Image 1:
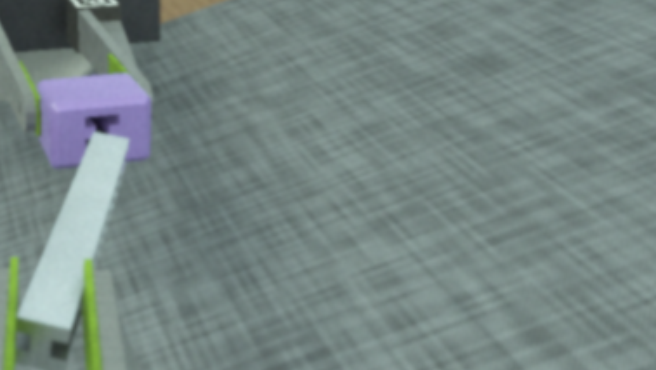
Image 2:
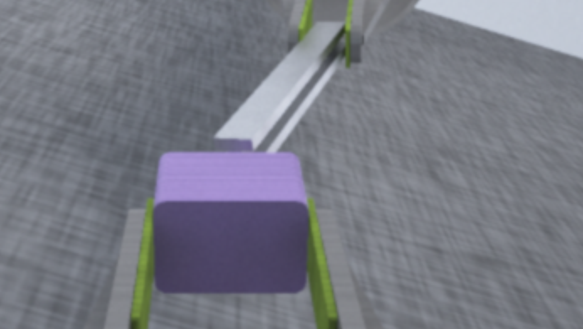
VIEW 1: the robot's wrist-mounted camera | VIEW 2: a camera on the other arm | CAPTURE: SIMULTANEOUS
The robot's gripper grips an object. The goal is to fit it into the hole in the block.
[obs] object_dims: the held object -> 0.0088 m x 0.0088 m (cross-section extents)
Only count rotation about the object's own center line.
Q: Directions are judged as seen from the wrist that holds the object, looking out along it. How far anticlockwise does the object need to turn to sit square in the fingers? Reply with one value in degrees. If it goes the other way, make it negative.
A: 6
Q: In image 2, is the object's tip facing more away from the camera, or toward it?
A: Toward
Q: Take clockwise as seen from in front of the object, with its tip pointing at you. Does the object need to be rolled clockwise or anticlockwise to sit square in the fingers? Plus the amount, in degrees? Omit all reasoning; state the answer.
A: 6° clockwise
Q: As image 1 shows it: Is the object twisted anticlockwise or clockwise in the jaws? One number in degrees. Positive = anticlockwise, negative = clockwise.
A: -6
